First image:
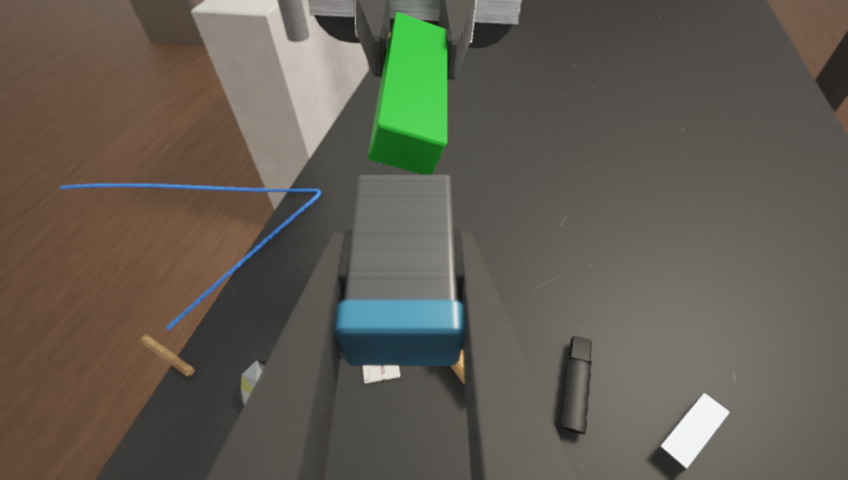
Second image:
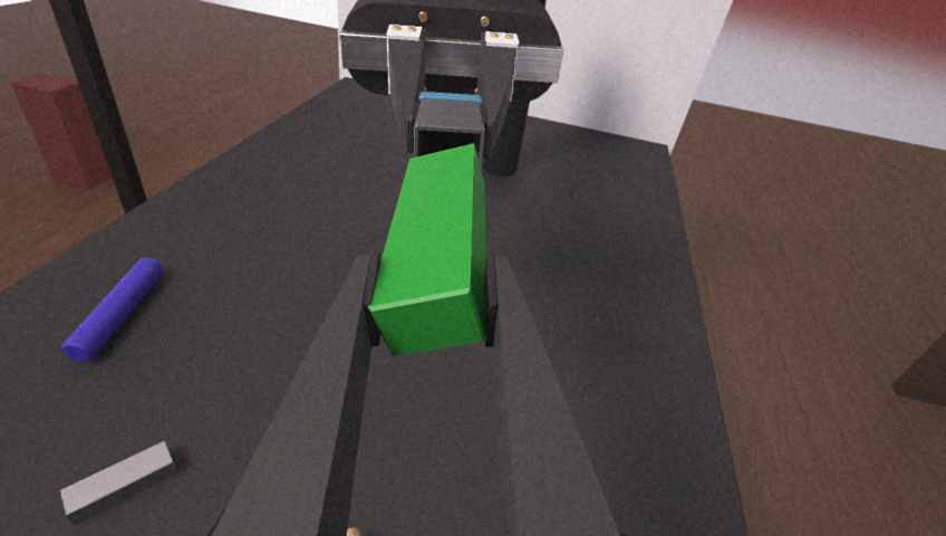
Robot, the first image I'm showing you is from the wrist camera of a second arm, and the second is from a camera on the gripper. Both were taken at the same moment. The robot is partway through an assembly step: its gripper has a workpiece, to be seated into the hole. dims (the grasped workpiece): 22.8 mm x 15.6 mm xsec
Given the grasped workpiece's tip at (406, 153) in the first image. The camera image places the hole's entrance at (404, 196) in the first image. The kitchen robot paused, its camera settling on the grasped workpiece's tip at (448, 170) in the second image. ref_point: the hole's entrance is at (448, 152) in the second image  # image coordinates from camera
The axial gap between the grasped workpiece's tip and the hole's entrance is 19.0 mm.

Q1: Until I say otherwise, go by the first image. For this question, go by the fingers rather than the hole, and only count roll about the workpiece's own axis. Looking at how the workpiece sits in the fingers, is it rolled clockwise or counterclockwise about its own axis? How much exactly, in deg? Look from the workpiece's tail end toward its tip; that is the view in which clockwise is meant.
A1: Counterclockwise, 16°
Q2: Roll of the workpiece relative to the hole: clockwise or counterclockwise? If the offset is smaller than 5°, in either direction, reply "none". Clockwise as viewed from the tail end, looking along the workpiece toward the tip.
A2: Counterclockwise
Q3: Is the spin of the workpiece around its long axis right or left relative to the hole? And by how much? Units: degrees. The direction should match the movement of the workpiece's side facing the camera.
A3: Right, 18°
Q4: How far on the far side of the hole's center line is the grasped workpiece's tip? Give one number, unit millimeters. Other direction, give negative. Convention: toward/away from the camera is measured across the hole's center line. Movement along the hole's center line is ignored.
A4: 0.0
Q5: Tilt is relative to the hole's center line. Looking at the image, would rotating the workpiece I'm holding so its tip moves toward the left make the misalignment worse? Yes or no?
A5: Yes
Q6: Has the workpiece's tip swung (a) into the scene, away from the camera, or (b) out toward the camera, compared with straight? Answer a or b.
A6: b
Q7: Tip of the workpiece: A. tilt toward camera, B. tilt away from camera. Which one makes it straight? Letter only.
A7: B
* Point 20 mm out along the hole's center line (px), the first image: (406, 151)
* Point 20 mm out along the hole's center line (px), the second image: (447, 171)
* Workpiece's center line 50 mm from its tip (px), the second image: (438, 249)
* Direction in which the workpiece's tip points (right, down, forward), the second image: [0.02, -0.59, 0.81]
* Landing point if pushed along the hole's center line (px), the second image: (448, 152)
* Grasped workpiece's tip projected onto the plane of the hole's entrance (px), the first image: (404, 196)
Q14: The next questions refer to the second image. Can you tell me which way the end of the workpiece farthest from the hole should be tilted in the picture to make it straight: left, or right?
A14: Right
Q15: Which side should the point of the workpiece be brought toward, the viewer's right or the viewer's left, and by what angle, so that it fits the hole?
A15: The viewer's left, 2°
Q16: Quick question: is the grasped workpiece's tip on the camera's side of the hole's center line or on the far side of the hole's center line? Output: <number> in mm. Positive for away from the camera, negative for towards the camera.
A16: 0.0
